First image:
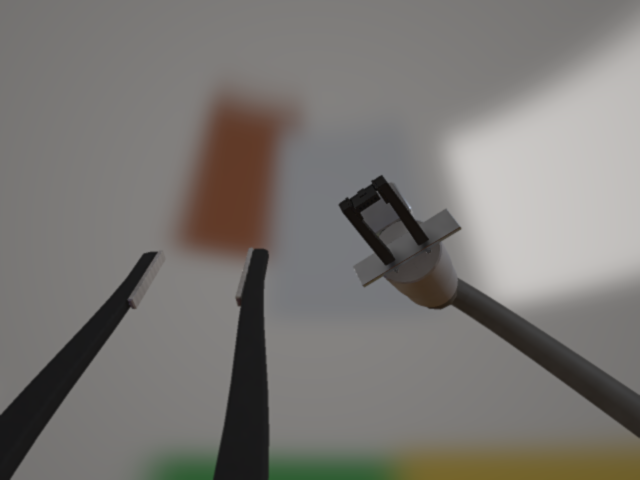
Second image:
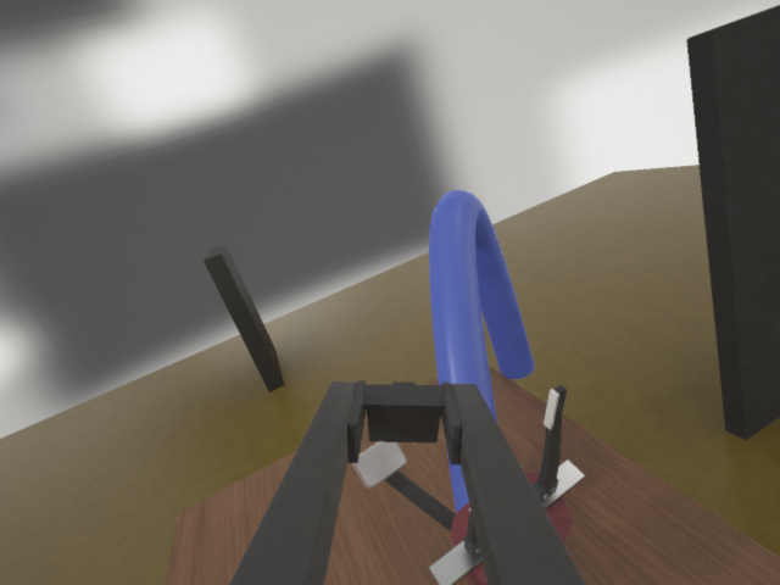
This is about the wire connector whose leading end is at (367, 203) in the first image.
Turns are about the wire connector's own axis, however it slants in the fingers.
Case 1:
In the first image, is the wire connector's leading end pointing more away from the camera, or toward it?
Toward
